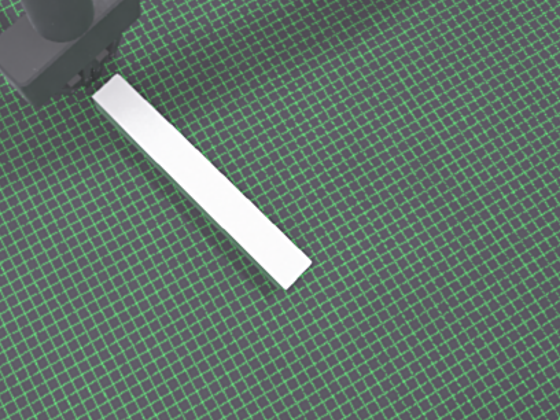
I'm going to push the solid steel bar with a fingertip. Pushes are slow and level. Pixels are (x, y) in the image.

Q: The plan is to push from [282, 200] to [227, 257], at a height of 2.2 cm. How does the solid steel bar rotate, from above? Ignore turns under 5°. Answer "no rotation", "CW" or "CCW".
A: CW
